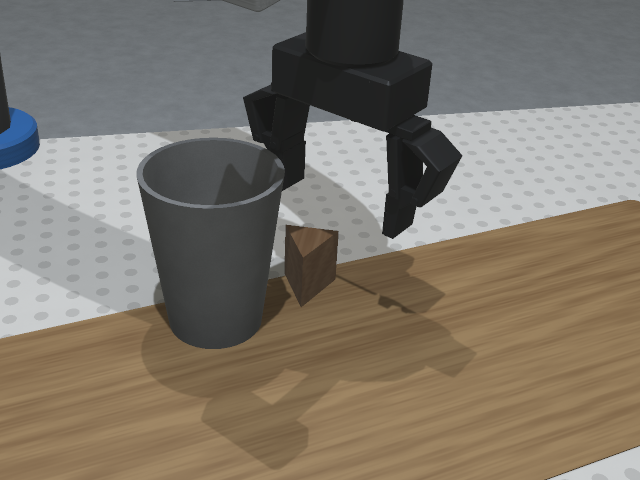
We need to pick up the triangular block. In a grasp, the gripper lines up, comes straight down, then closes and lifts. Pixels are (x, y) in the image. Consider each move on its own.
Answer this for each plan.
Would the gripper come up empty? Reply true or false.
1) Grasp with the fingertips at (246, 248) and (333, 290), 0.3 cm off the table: false
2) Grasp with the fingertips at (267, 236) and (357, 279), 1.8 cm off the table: false
